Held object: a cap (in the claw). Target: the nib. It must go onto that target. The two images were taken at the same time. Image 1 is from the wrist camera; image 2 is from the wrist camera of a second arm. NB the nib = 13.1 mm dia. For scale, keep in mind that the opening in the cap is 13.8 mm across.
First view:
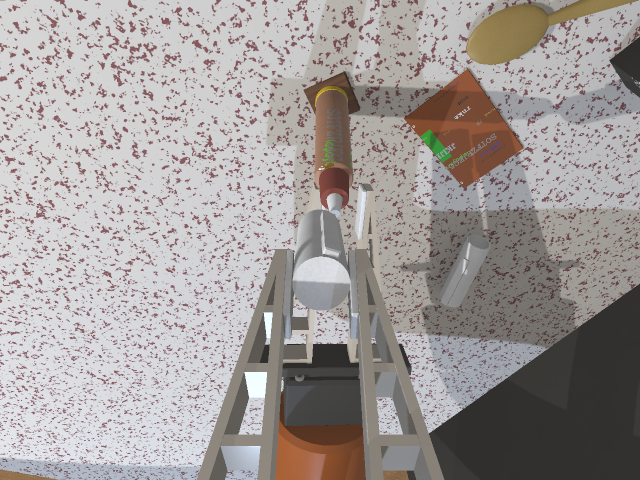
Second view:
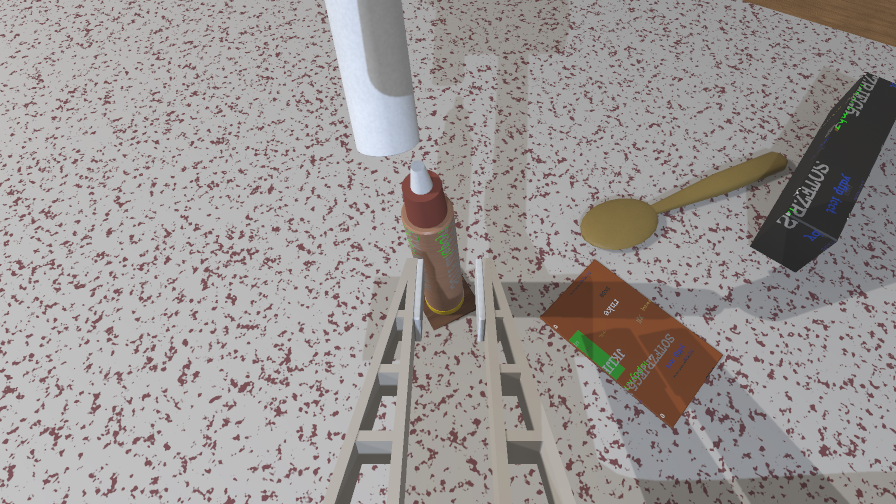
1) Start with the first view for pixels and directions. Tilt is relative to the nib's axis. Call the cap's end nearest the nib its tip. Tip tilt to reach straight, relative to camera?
26° toward the camera.
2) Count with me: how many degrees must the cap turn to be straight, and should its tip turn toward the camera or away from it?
26 degrees, toward the camera.
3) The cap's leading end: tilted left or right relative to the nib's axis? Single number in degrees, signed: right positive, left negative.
-1
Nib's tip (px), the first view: (335, 213)
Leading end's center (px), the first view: (319, 229)
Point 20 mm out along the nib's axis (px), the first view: (336, 248)
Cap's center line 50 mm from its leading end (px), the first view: (321, 277)
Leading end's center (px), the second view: (388, 143)
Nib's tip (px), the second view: (417, 165)
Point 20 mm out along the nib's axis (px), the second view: (406, 113)
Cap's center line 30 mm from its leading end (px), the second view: (366, 17)
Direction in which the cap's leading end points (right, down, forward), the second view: [0.09, 0.81, 0.58]
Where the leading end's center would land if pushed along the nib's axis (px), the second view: (395, 167)
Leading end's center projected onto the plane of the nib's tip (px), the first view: (319, 213)
